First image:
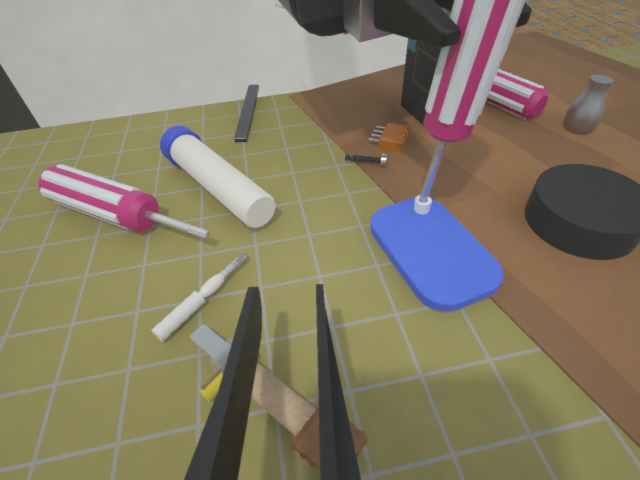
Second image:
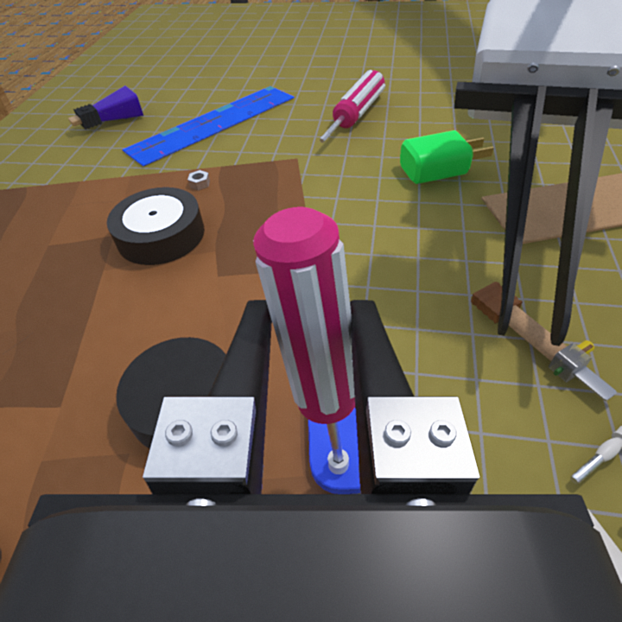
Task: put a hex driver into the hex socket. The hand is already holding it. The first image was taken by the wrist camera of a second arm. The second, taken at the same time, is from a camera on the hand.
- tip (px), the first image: (423, 199)
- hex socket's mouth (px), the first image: (423, 199)
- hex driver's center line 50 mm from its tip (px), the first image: (455, 103)
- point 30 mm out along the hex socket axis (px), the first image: (433, 146)
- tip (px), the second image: (338, 457)
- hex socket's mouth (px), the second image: (338, 458)
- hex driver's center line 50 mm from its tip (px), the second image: (323, 378)
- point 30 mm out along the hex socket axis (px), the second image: (337, 419)
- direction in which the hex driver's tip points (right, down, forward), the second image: [0.13, 0.70, 0.70]
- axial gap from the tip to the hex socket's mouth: 0.3 mm
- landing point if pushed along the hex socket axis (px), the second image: (338, 458)
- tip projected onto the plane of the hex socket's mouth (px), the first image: (423, 200)

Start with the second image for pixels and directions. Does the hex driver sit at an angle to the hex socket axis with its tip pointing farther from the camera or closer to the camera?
closer

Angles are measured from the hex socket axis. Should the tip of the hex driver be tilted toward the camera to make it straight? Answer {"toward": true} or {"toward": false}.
{"toward": false}

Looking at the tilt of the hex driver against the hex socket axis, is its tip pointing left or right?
right

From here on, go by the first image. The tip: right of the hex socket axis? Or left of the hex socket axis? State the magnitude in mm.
left, 0.1 mm
